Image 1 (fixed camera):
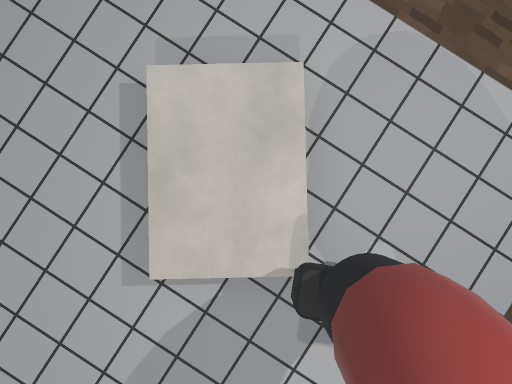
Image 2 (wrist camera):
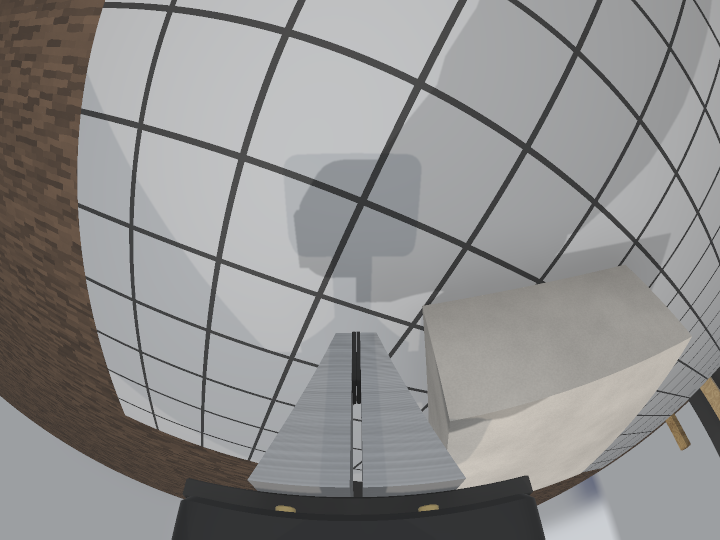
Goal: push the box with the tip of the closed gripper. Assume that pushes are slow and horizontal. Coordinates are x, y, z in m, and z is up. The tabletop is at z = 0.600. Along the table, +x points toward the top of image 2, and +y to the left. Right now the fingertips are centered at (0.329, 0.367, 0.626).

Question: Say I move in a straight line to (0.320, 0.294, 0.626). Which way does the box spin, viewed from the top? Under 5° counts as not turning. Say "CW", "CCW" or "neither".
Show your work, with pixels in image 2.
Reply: The push goes from (356, 344) to (515, 349).
In image 2, it goes mostly right.
The center of mass is at (530, 419). Projected to the push's height, it's at (528, 413).
The push's line passes above the center of mass.
Pushing right, above the center of mass, turns it clockwise.
Answer: CW
